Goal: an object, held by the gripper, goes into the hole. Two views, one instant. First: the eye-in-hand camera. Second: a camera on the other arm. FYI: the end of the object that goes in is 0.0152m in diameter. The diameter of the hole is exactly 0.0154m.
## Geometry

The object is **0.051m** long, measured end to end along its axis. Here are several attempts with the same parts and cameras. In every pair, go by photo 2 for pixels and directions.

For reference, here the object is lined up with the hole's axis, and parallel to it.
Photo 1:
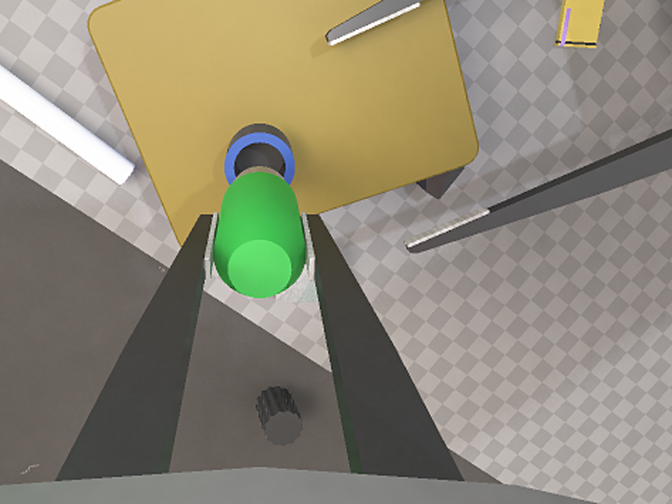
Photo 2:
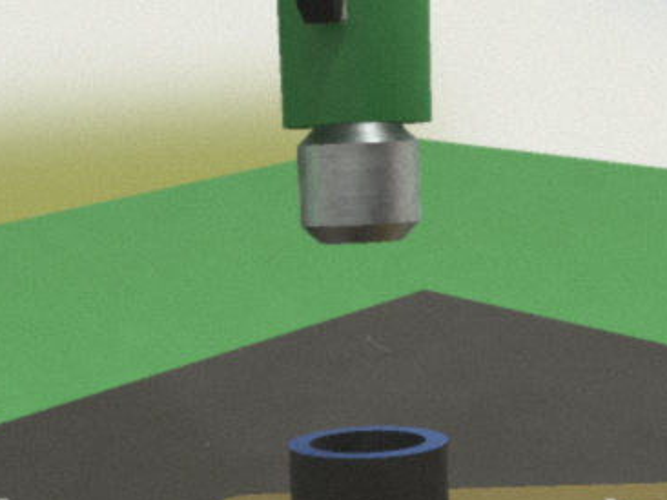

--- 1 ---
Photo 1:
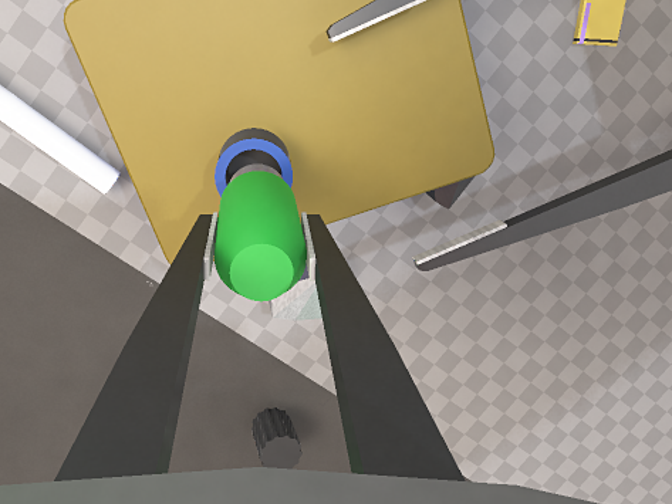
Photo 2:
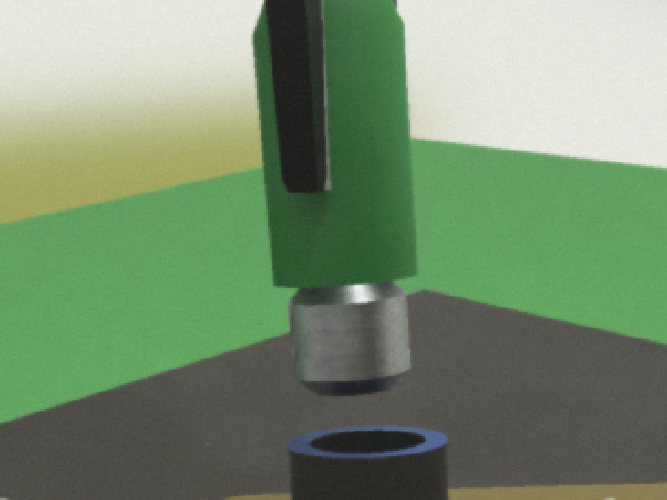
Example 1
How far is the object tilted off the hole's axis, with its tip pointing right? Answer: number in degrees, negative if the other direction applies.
2
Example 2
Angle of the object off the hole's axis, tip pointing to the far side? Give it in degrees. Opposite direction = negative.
0
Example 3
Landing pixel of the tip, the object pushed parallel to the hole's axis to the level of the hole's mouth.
[355, 442]

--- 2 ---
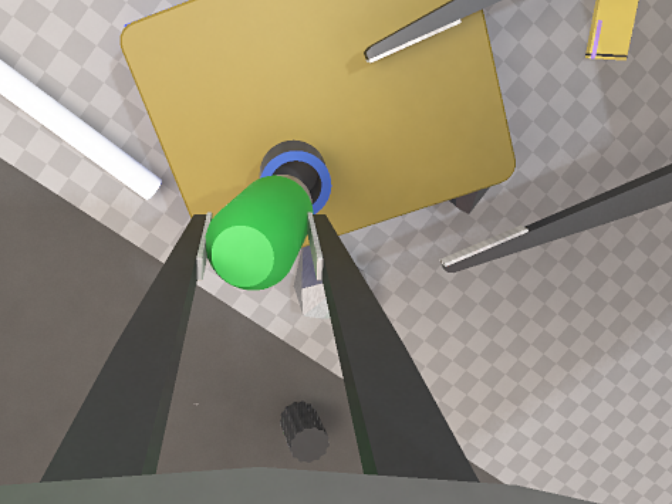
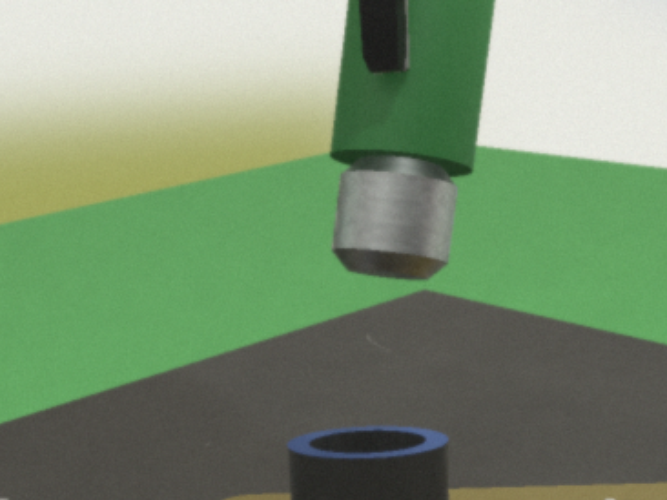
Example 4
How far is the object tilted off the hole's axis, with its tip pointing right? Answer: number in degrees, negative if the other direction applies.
-9
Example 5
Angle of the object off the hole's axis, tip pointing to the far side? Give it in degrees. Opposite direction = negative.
-8
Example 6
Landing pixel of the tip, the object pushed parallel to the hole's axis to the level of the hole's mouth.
[391, 436]

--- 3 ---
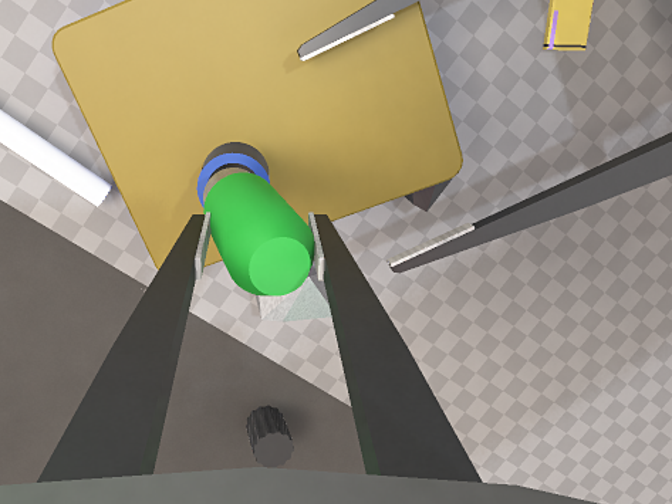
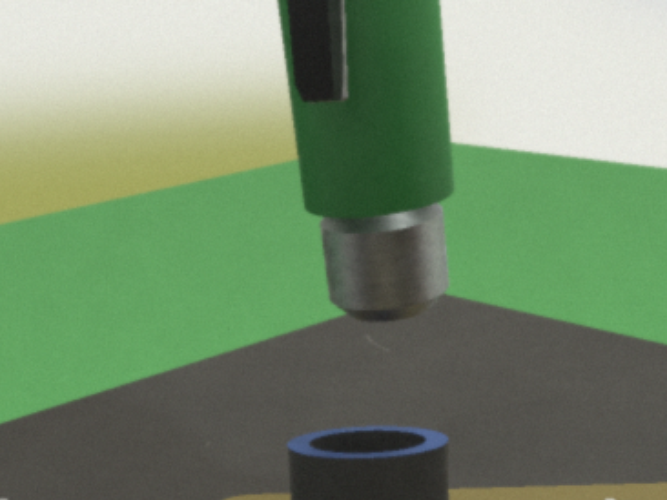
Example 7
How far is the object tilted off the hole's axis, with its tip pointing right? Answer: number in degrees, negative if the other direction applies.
4
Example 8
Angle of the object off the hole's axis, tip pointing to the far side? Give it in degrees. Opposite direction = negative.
12
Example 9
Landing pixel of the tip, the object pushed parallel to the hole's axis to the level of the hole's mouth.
[394, 442]

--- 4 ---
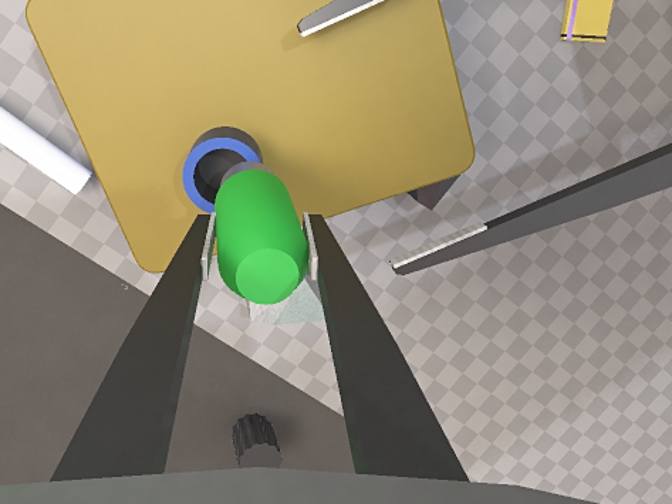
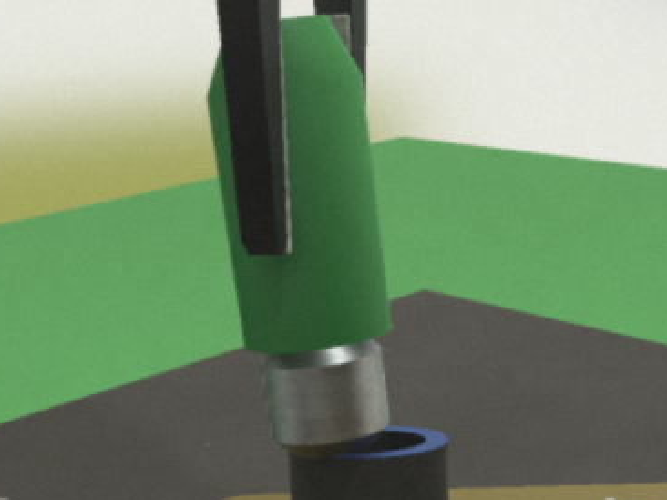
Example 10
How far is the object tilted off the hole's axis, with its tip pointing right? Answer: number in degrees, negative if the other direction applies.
5
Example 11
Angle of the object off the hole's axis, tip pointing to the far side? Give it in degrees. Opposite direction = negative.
3
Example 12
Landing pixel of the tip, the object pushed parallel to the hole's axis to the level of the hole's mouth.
[332, 451]
